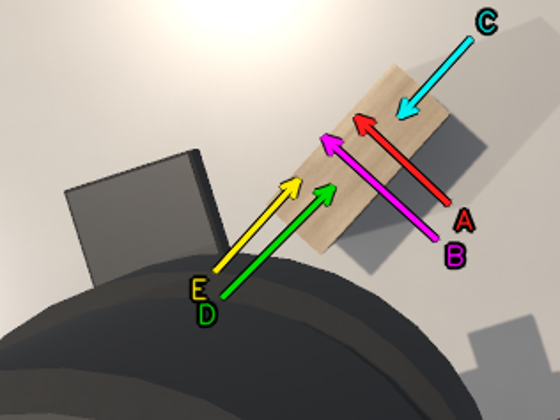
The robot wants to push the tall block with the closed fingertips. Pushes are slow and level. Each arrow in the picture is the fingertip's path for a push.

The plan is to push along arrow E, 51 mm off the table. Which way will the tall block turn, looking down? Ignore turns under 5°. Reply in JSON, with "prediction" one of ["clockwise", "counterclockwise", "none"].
{"prediction": "clockwise"}
